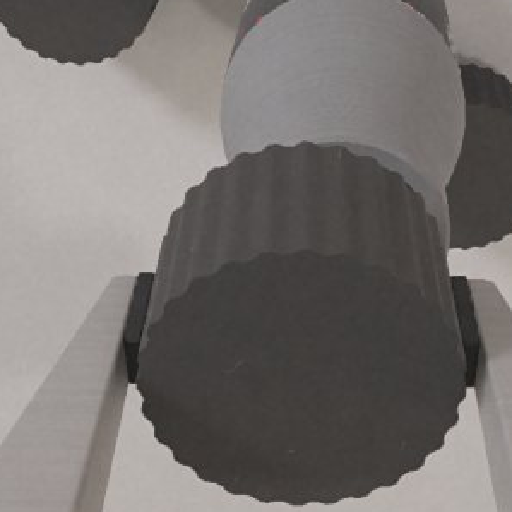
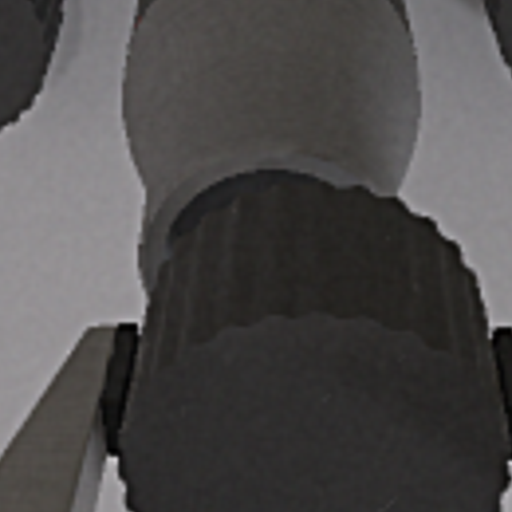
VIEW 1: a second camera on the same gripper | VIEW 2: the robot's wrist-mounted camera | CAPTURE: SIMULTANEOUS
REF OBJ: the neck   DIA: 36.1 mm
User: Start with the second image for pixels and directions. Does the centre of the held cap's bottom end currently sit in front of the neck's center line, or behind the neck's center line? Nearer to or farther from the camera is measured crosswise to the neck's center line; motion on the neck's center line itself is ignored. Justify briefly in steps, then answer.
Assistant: The second image: leading end at (315, 334), neck at (272, 267)
The first image: leading end at (302, 271), neck at (338, 240)
Let g be the gap along the axis, d the offset away from the second image's camera, and s the offset to the right in the second image
s ≈ 5.4 mm
In the second image it looks 8.4 mm out along the axis: 0.54 g + 0.84 d - 0.02 s = 8.4
In the first image it looks 4.8 mm out along the axis: 0.5 g - 0.87 d + 0.01 s = 4.8
Solving: g = 12.8 mm, d = 1.9 mm
Final answer: Behind

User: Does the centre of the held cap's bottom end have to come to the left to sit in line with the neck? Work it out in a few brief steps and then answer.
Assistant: Leading end at (315, 334), neck at (272, 267)
Gap along the axis ≈ 12.8 mm
Pushed straight on, it lands at (313, 278)
Its miss has a component of 40.0 px to the right
Scale that way ≈ 7.43 px/mm
Offset = 40.0 / 7.43 = 5.4 mm
Final answer: Yes

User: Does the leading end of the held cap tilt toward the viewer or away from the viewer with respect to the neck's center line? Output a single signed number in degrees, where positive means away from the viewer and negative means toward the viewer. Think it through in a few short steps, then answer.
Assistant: Leading end at (315, 334)
20 mm back along its center line: (314, 431)
If it were straight, that would be at (320, 435)
The difference has a component of 4.4 px toward the viewer
At about 6.64 px/mm, that's 4.4 / 6.64 = 0.7 mm
Its tail end leans asin(0.7 / 20) = 2° that way, so its leading end points away from the viewer
Final answer: 2

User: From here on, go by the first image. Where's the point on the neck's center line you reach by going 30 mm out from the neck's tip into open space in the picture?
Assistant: (336, 347)

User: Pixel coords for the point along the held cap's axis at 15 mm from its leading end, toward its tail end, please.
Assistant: (301, 329)

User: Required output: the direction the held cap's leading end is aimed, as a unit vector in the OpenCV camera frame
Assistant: [0.02, -0.60, 0.80]

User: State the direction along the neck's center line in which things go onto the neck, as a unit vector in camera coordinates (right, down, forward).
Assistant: [0.05, -0.58, 0.82]

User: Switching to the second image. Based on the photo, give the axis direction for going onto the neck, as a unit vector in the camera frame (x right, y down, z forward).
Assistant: [-0.02, -0.63, 0.78]

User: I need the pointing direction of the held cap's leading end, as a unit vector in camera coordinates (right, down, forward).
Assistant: [0.02, -0.60, 0.80]

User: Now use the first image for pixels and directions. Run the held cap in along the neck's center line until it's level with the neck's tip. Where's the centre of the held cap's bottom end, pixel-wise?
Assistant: (305, 229)

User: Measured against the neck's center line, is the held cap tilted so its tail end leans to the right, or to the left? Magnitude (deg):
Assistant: 2° right
